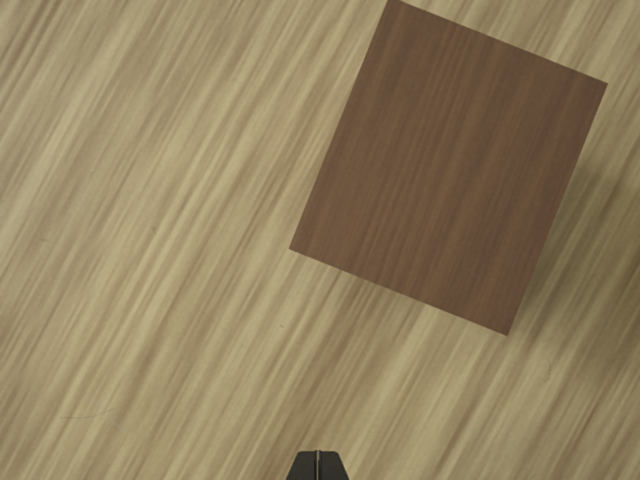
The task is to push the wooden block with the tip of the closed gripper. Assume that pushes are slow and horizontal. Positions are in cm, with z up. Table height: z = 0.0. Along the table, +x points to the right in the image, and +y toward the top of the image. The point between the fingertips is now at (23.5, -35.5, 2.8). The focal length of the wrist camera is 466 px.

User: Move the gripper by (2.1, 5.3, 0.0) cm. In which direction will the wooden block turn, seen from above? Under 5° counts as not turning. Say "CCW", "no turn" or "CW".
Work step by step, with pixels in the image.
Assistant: The push goes from (317, 456) to (398, 250).
In the image, it goes mostly up.
The center of mass is at (421, 181).
The push's line passes through the center of mass.
Pushing up, through the center of mass, slides it with almost no turn.
Answer: no turn
